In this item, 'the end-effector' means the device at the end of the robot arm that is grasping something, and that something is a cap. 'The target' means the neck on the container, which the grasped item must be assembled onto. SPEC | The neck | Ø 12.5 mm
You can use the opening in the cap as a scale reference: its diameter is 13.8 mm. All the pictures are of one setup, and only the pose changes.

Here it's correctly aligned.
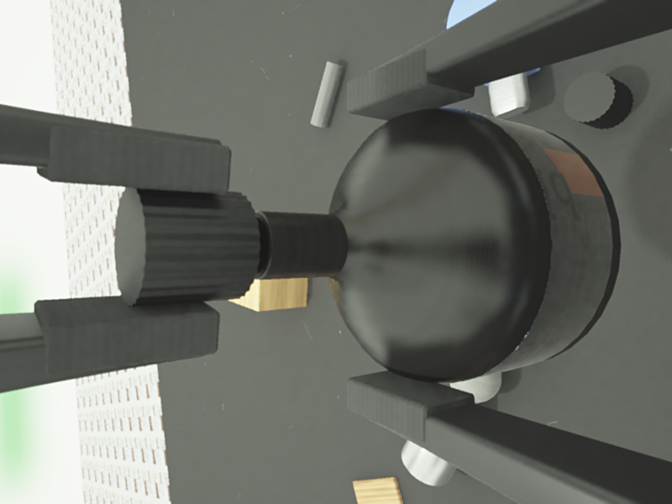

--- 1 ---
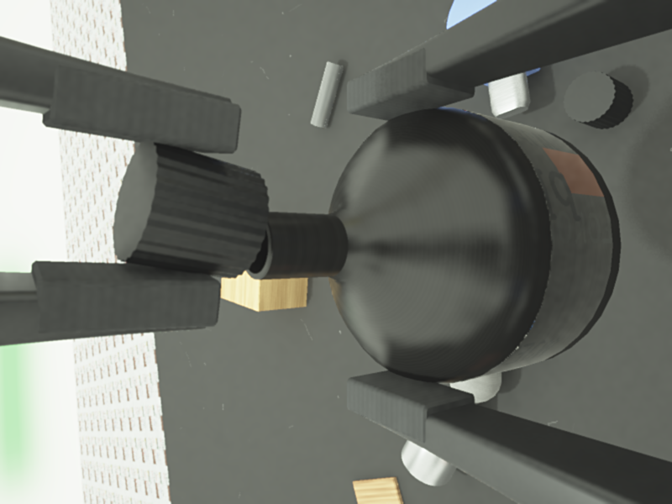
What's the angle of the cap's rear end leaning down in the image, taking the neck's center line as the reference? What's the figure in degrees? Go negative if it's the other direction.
-11

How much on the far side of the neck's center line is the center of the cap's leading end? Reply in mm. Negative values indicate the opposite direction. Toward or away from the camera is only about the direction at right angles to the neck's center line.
-2.7
